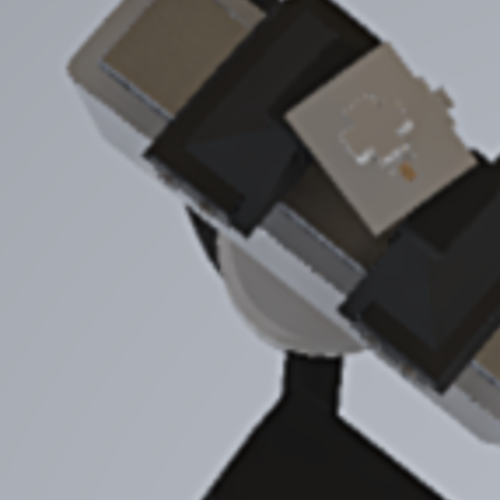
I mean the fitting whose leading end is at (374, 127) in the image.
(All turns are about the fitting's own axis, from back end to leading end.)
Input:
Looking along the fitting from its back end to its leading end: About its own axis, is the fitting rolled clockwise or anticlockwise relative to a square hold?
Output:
Anticlockwise
